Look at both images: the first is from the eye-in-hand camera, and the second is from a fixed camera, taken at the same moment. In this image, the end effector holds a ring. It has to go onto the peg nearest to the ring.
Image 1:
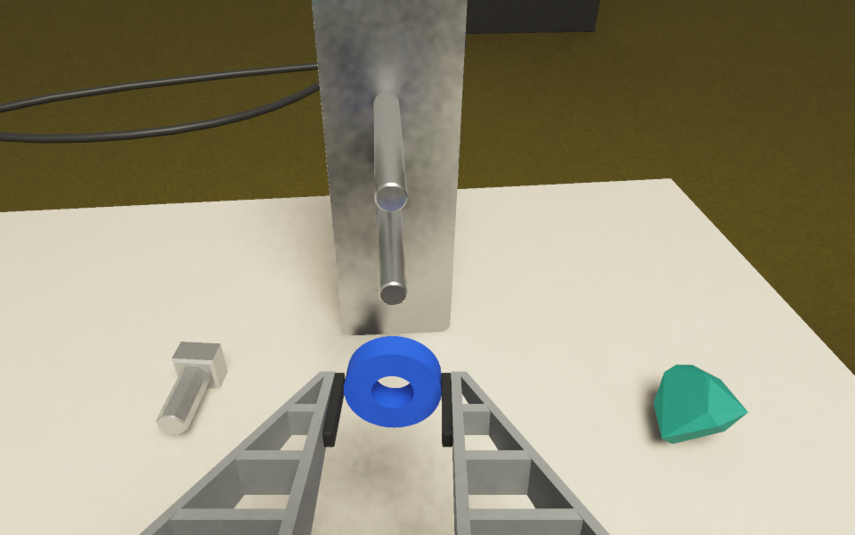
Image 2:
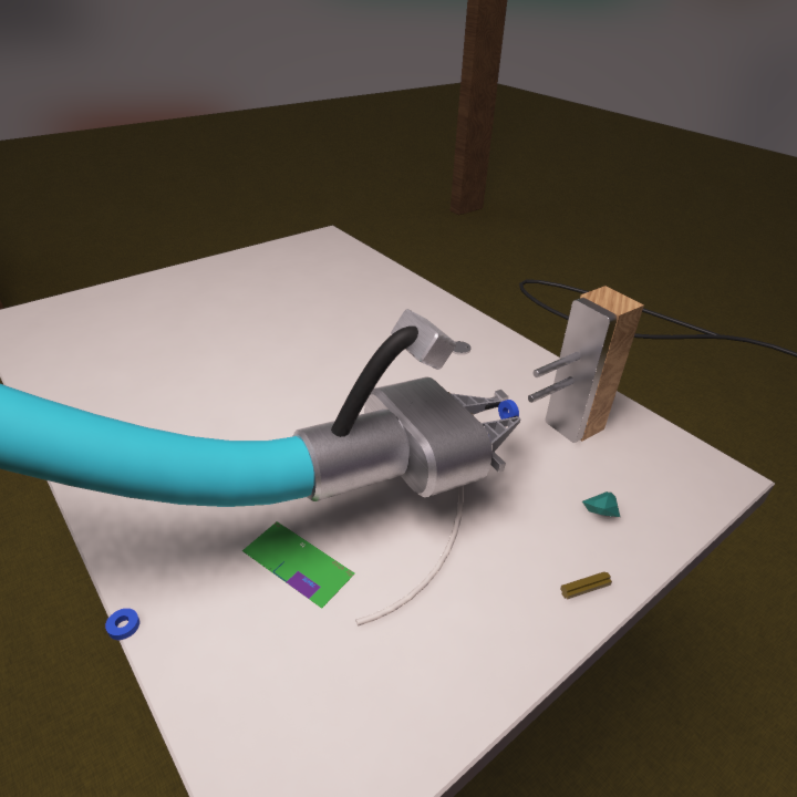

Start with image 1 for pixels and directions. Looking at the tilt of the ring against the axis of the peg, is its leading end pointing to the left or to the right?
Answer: Right
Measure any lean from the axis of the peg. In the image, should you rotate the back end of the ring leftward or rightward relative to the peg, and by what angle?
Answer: Rightward, 5°
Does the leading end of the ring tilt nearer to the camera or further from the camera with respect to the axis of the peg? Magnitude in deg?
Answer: 6 degrees further
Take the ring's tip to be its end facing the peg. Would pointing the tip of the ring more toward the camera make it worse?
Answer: No
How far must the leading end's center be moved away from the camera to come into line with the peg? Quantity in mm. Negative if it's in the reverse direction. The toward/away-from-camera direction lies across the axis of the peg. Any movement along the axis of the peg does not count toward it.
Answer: -4
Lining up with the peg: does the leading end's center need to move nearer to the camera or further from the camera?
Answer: Nearer
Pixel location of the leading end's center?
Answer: [394, 372]
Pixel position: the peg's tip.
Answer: [393, 295]
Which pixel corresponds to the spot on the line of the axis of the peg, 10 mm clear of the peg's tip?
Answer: [394, 321]
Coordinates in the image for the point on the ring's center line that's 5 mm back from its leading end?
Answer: [393, 387]
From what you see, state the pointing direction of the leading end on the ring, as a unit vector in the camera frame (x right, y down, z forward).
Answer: [0.00, -0.51, 0.86]
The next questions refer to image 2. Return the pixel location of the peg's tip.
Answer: [530, 399]
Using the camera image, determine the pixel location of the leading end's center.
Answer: [511, 410]
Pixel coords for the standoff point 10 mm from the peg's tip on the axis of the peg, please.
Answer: [522, 402]
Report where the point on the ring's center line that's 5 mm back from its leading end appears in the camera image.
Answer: [507, 412]
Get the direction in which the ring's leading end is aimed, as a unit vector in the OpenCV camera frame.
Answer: [0.86, -0.20, 0.48]
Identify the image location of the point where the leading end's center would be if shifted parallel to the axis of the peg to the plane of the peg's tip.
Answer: [529, 402]
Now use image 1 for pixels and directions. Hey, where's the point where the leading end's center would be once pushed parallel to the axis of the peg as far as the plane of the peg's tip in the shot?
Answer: [391, 307]
